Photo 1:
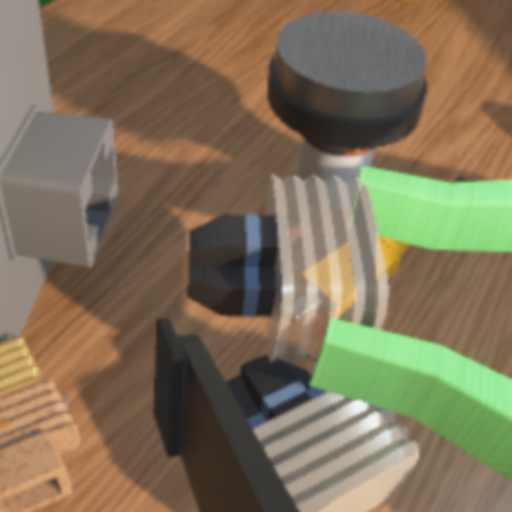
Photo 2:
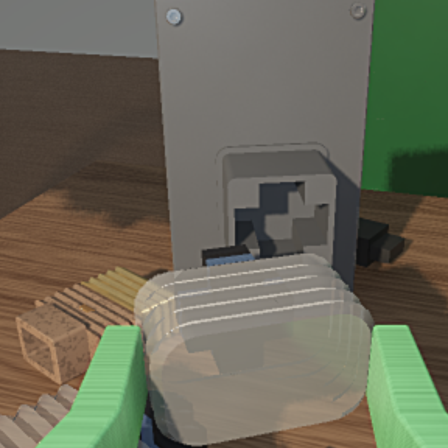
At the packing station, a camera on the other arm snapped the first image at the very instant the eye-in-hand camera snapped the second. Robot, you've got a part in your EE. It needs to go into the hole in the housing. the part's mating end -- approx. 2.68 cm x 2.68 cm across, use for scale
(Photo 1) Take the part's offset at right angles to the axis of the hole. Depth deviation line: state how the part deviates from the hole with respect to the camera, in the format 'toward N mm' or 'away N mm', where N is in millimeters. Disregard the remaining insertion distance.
toward 15.3 mm

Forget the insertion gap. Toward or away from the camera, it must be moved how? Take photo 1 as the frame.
Away from the camera

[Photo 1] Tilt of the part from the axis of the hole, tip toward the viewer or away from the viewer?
Toward

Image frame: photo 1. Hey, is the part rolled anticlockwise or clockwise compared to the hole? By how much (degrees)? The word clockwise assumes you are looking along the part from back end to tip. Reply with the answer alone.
0°

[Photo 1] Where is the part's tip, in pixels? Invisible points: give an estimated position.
[188, 263]

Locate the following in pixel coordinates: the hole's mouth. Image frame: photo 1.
[100, 193]

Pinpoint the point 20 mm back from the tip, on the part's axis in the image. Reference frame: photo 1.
[261, 265]

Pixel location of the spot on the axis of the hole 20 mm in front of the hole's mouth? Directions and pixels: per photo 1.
[166, 202]

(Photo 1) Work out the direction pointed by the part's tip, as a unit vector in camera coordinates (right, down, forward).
[-0.99, -0.02, 0.12]

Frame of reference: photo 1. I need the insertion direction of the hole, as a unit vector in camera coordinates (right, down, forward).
[-0.96, -0.12, 0.25]

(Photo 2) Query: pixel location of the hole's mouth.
[281, 227]

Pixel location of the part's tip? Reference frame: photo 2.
[216, 277]

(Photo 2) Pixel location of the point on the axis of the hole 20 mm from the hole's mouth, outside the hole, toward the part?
[291, 255]

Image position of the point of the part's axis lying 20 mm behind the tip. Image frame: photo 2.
[235, 313]

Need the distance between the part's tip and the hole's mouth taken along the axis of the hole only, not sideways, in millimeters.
30.9

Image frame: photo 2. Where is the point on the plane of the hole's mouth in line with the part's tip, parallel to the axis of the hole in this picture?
[210, 231]

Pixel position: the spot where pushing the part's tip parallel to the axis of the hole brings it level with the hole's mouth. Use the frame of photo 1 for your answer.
[79, 246]

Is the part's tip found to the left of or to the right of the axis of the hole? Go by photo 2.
Left

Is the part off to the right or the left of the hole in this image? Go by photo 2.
The left
